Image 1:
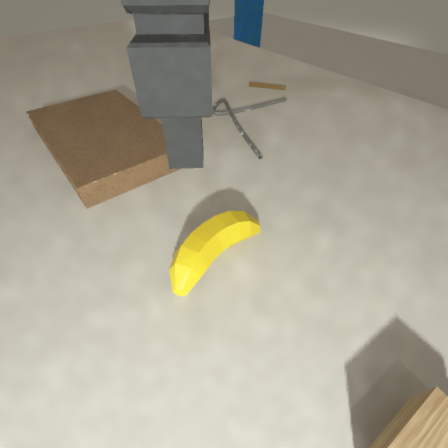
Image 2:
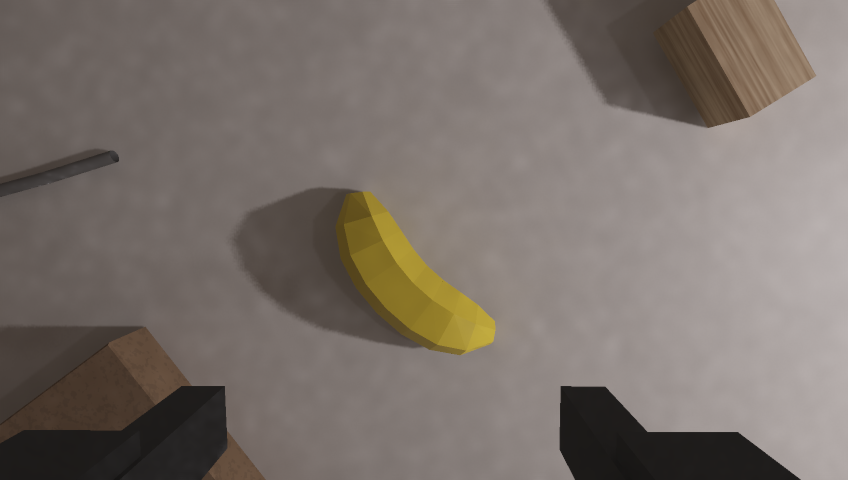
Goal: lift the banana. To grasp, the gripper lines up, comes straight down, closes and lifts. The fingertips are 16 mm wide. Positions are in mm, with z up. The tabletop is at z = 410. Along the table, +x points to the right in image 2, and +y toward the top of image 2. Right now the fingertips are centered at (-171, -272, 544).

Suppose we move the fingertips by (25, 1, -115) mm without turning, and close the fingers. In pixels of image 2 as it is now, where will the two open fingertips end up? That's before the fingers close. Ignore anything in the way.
(381, 305) and (544, 304)

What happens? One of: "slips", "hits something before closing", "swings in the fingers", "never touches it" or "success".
hits something before closing

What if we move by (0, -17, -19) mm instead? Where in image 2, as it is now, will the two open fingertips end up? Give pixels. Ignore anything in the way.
(258, 441) and (539, 442)

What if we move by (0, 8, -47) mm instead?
(287, 328) and (521, 328)
